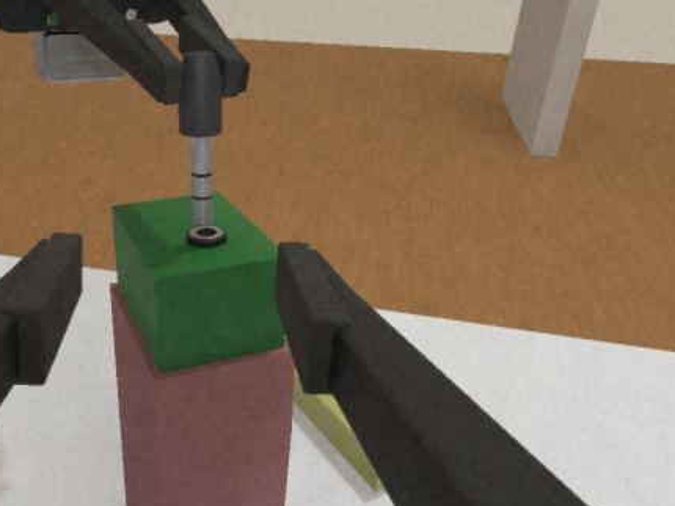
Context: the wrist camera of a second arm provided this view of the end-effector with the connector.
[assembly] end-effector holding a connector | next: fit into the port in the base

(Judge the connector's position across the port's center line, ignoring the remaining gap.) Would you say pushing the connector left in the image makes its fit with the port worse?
Yes
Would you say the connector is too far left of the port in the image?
Yes
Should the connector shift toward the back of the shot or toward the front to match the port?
Toward the back
